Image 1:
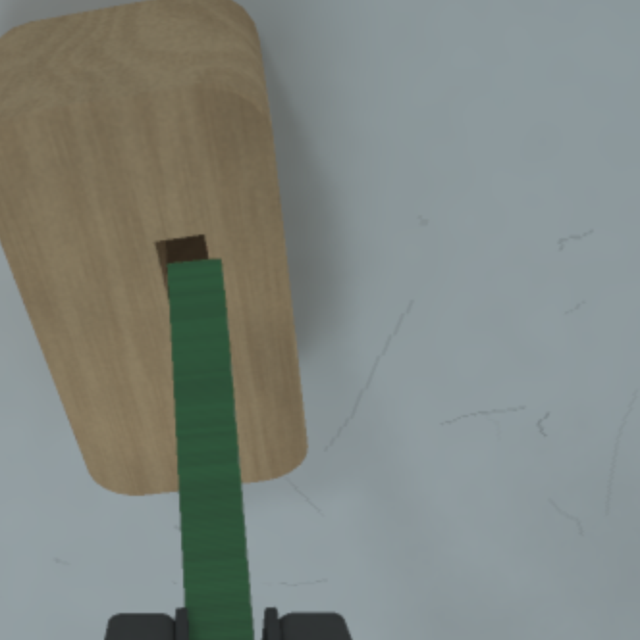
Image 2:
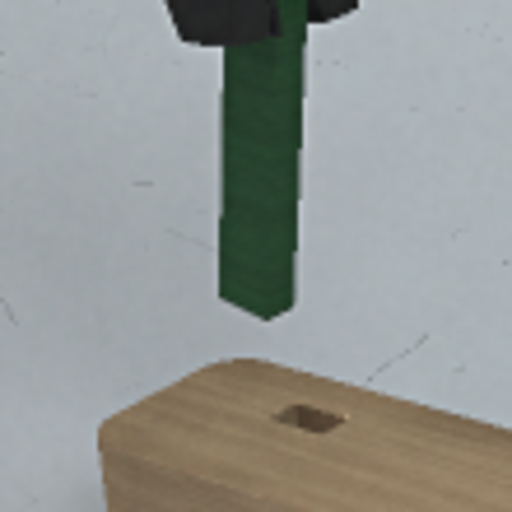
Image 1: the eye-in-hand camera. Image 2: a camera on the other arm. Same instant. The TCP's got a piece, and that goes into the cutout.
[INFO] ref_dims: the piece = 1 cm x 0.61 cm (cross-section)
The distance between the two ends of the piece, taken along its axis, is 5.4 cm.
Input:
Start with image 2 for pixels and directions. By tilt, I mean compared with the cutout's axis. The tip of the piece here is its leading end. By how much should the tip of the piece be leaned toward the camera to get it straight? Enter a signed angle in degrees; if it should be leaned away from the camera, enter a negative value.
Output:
6°
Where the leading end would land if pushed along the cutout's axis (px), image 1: [192, 200]
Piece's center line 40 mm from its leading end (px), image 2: [264, 51]
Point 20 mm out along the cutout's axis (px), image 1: [191, 381]
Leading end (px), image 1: [197, 285]
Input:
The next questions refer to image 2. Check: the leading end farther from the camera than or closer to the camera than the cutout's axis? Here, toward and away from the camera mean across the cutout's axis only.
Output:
Farther
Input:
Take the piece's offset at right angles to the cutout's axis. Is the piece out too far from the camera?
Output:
Yes
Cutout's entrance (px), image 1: [185, 268]
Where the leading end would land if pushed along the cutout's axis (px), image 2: [264, 395]
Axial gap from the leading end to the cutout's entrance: 15 mm
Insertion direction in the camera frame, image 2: [0.04, 0.87, 0.48]
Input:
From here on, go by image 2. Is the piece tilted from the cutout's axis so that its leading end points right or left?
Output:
Left
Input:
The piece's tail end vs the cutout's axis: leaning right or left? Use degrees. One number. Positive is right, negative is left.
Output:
6
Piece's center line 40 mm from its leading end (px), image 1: [220, 613]
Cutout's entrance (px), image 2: [308, 418]
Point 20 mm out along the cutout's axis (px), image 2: [299, 295]
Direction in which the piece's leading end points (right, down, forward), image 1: [-0.03, -0.87, 0.49]
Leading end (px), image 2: [256, 305]
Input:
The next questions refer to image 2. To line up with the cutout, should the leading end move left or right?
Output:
Right
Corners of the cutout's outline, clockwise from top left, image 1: [154, 242], [204, 234], [215, 292], [168, 299]
